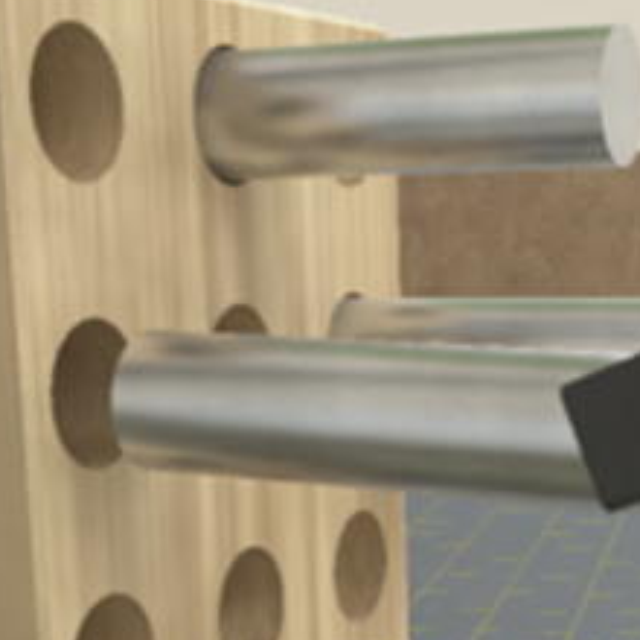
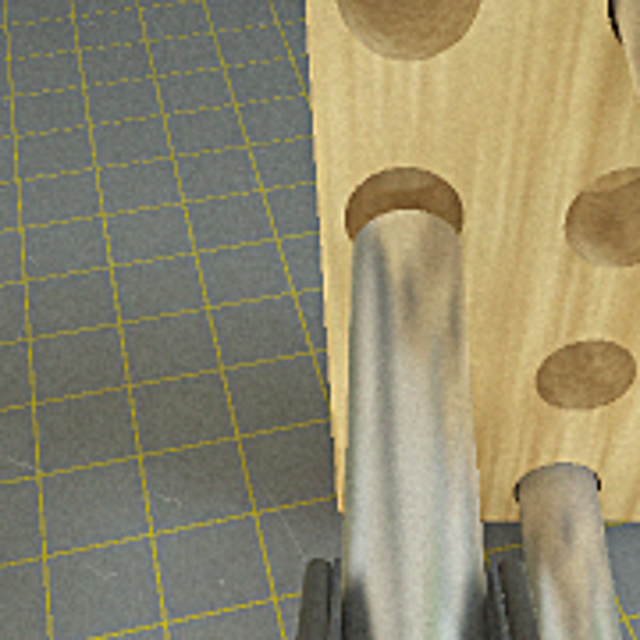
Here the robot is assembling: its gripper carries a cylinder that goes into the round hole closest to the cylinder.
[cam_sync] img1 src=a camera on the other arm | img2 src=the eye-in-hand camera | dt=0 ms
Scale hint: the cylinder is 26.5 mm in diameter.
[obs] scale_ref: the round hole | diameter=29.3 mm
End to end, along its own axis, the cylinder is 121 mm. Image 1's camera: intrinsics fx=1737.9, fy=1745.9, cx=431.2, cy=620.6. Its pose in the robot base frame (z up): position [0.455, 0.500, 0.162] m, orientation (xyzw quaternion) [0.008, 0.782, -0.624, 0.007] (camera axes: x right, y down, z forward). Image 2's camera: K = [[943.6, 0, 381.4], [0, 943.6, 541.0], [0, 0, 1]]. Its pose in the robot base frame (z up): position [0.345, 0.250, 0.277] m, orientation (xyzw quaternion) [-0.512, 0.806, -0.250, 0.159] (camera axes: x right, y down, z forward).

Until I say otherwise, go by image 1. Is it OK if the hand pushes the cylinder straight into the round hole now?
Yes. It's lined up and straight, so push it straight in.
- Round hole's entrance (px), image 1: (96, 394)
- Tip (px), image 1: (152, 400)
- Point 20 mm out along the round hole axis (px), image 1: (184, 396)
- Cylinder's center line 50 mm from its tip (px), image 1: (387, 416)
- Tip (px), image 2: (406, 256)
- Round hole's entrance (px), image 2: (404, 220)
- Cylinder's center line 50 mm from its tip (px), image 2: (410, 419)
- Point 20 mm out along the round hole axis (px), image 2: (405, 274)
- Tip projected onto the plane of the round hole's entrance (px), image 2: (405, 223)
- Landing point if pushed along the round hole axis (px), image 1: (98, 398)
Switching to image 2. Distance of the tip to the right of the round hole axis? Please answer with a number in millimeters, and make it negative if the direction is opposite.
0.4
